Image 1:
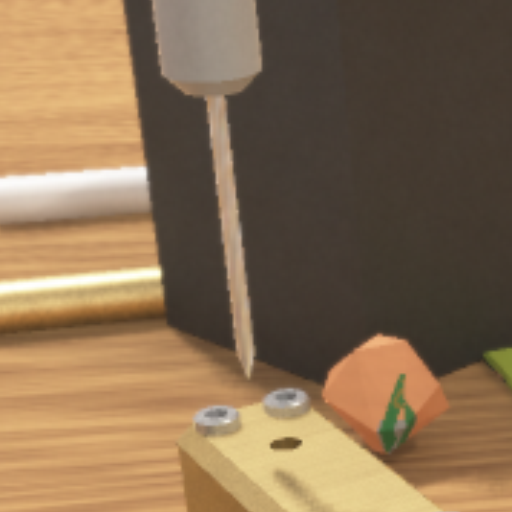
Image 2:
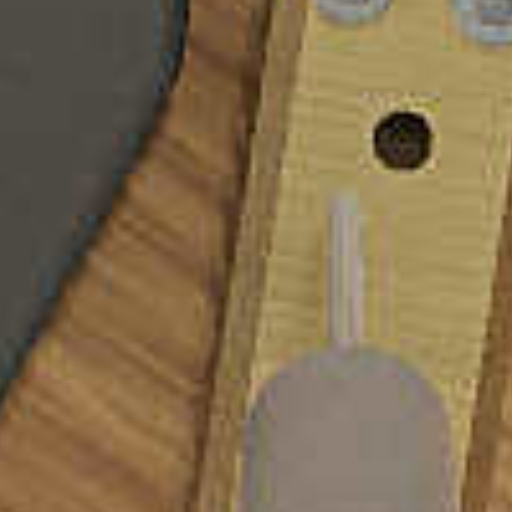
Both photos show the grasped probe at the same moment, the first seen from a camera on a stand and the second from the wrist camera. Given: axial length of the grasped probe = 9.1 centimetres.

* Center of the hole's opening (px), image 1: (285, 444)
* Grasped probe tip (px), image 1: (248, 377)
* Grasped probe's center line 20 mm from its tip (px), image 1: (228, 207)
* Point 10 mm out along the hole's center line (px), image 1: (277, 364)
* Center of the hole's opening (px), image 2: (402, 141)
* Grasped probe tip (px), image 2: (344, 191)
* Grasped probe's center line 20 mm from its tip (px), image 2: (346, 328)
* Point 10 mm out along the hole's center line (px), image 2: (406, 200)
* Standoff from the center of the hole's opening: 9.4 mm
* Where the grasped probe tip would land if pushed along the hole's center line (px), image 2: (344, 135)
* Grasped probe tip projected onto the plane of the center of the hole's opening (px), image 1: (257, 452)
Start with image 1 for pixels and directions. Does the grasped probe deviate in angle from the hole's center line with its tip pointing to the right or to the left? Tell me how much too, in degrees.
0 degrees
